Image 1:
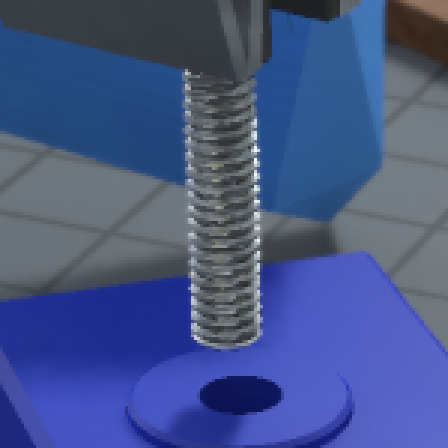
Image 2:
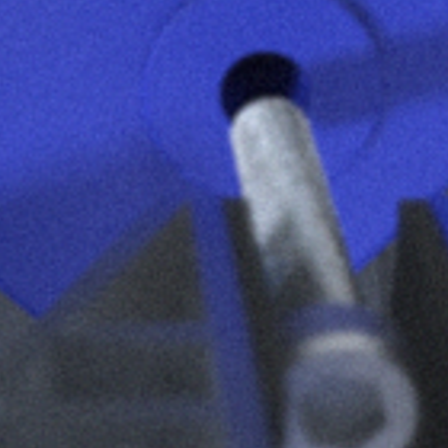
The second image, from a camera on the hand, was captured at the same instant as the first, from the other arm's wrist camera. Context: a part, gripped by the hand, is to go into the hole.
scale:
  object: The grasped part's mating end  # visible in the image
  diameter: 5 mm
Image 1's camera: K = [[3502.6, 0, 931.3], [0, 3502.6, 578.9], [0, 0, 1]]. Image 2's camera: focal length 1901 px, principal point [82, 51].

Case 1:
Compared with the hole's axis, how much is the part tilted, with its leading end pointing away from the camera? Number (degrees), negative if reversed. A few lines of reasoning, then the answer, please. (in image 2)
If it were straight, the part would be seen about 23° from end-on
It's seen about 23° from end-on
Its rear end leans 23 - 23 = 0°
Final answer: 0
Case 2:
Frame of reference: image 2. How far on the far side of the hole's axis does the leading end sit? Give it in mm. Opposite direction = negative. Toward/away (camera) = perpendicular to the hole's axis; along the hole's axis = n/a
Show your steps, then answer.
Image 2: leading end at [270, 133], hole at [264, 93]
Image 1: leading end at [226, 336], hole at [240, 395]
Let g be the gap along the axis, d the offset away from image 2's camera, and s the offset to the right in image 2
s ≈ -0.2 mm
In image 2 it looks 2.5 mm out along the axis: 0.37 g + 0.93 d = 2.5
In image 1 it looks 4.1 mm out along the axis: 0.88 g + 0.13 d - 0.45 s = 4.1
Solving: g = 4.4 mm, d = 0.9 mm
Final answer: +0.9
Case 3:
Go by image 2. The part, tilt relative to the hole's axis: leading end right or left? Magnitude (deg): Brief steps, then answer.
Leading end at [270, 133]
30 mm back along its center line: [331, 371]
If it were straight, that would be at [331, 371]
The difference has a component of 0.0 px left
At about 20.99 px/mm, that's 0.0 / 20.99 = 0.0 mm
Its rear end leans asin(0.0 / 30) = 0° that way
Final answer: 0°
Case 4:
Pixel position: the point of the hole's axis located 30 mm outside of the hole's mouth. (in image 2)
[320, 309]
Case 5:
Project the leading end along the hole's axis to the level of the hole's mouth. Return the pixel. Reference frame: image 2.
[264, 107]
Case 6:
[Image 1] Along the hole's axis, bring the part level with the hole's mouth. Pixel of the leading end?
[228, 392]
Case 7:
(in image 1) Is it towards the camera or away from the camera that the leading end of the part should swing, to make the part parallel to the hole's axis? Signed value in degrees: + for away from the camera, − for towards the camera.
0
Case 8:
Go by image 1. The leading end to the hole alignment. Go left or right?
Right
